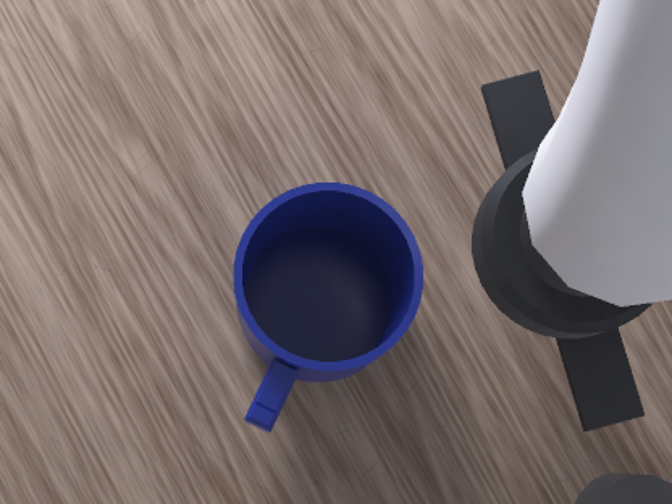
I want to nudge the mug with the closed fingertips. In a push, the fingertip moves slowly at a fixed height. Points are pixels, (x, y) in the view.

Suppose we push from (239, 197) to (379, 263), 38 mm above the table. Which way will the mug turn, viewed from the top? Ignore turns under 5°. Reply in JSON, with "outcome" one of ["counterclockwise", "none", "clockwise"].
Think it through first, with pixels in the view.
In the view, it goes mostly right.
The center of mass is at (315, 303).
The push's line passes above the center of mass.
Pushing right, above the center of mass, turns it clockwise.
Answer: {"outcome": "clockwise"}
